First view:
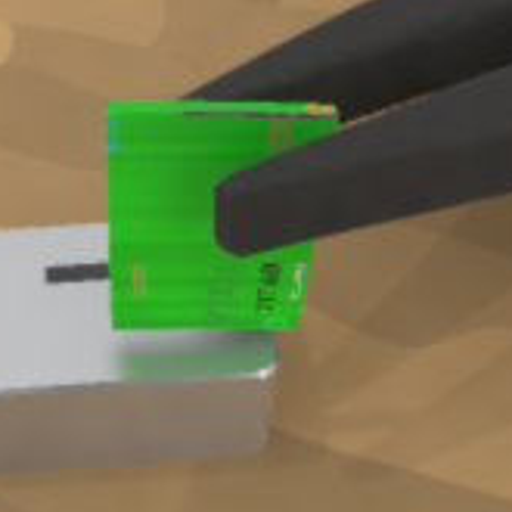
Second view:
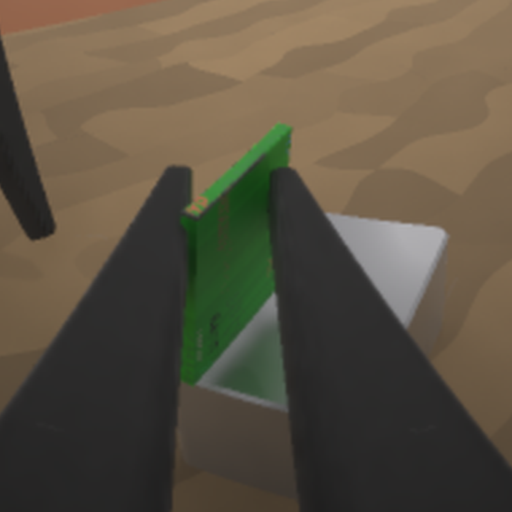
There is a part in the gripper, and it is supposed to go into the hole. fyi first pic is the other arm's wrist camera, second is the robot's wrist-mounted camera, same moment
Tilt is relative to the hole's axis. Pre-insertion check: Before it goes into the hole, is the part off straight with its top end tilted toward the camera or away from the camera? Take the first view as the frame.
Its top end is tilted 8° away from the camera.

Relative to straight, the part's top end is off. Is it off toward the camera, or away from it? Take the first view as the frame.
away

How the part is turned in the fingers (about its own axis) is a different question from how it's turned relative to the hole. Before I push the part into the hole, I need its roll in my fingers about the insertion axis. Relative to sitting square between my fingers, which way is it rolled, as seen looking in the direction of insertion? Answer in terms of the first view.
Clockwise

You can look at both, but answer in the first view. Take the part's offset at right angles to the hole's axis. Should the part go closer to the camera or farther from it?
Farther

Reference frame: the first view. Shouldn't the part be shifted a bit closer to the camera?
No

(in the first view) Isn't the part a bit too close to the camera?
Yes

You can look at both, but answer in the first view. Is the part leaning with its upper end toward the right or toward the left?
Its upper end is leaning toward the right.

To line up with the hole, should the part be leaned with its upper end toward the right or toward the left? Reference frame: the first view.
Its upper end should be leaned toward the left.

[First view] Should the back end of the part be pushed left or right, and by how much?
Left, 2°

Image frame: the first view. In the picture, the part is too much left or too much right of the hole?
Too much right
